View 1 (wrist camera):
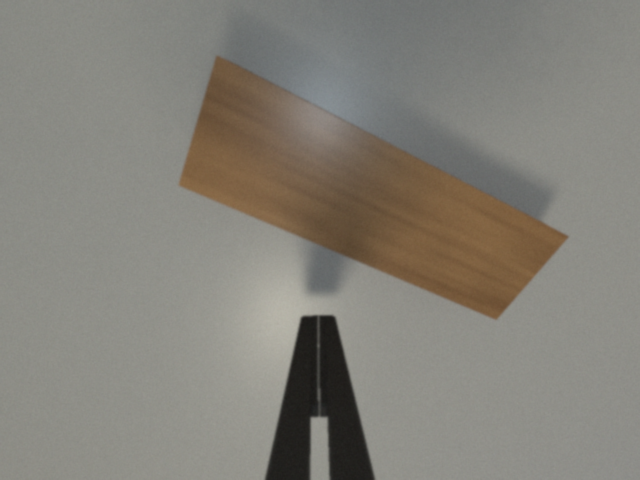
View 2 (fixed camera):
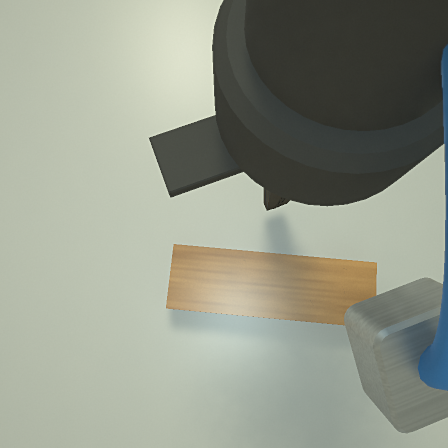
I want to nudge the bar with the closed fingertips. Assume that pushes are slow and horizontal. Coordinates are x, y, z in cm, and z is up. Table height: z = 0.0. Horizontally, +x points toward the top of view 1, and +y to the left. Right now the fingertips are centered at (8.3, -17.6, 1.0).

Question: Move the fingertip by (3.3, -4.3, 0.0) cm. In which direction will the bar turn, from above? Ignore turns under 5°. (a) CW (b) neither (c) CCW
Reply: c
